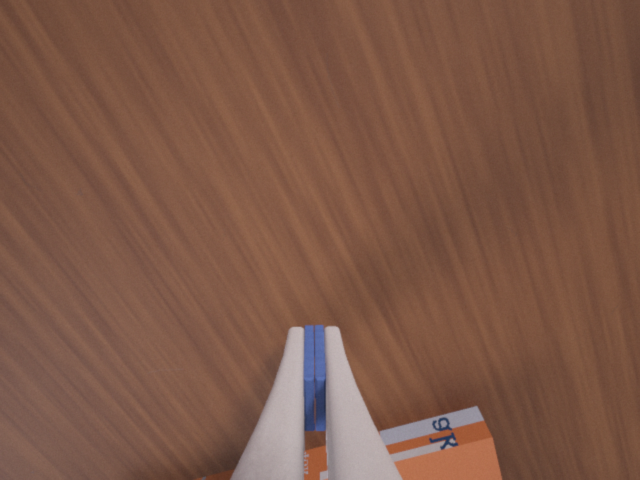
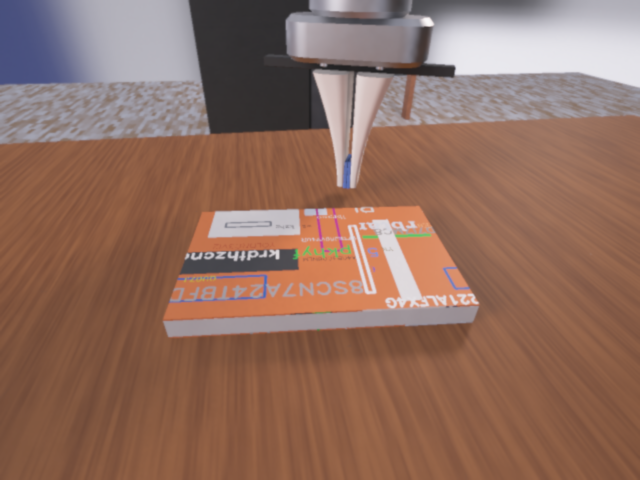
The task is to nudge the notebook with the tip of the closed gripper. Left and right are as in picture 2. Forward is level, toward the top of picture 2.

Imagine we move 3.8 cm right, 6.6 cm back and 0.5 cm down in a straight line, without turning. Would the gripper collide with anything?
Yes.
